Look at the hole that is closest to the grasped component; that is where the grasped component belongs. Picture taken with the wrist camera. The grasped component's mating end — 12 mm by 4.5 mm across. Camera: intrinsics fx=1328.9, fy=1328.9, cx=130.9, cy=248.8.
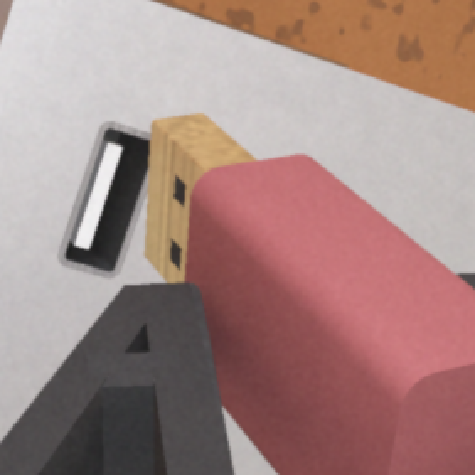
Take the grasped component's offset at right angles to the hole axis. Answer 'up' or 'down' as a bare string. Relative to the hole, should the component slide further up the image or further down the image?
down
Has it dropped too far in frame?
No
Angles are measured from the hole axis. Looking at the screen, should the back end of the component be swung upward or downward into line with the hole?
upward
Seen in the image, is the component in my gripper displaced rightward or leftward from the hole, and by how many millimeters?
Rightward, 1.5 mm
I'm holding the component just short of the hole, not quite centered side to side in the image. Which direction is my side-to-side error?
Rightward.
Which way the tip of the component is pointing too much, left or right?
It points too much to the left.
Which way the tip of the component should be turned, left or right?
It should be turned to the right.
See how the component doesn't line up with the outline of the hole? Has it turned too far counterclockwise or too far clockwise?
counterclockwise
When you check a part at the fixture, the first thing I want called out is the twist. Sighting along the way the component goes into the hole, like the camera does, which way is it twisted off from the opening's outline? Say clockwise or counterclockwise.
counterclockwise
